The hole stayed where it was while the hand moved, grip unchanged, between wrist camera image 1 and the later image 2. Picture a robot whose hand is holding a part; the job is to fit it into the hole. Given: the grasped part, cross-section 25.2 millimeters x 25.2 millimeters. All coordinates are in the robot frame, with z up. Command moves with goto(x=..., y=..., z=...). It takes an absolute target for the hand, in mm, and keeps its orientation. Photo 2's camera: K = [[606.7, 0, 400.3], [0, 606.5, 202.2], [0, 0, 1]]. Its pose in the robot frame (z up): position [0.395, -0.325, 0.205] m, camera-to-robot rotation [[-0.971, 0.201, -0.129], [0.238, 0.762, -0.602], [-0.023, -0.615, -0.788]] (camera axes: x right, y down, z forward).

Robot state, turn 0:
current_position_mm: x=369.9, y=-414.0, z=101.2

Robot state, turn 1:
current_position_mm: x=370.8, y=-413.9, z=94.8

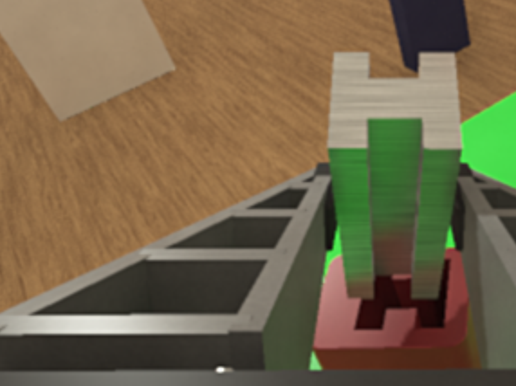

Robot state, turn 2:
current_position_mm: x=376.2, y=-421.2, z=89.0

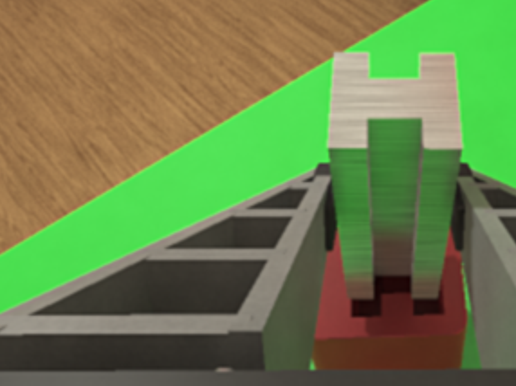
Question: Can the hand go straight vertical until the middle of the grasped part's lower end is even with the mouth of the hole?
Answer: goto(x=376.2, y=-421.2, z=83.2)
